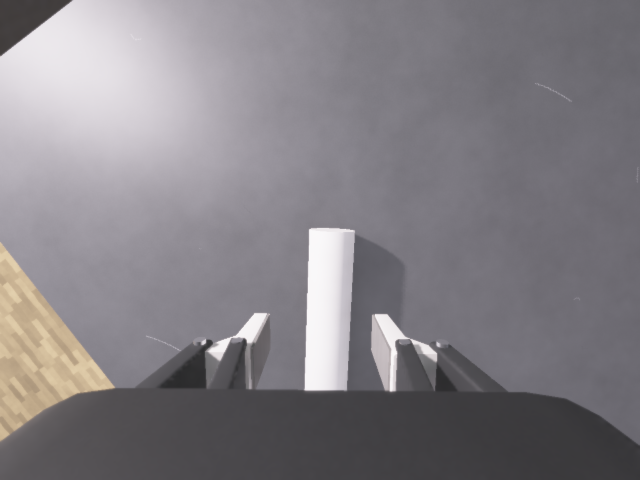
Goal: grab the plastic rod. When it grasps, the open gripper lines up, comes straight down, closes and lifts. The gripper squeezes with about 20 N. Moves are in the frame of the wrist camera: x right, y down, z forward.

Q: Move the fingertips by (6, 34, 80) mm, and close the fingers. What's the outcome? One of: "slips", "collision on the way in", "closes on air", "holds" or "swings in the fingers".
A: holds

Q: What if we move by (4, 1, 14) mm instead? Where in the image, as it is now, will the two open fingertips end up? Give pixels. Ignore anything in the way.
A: (281, 325) and (374, 326)

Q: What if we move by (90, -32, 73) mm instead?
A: (399, 261) and (467, 261)
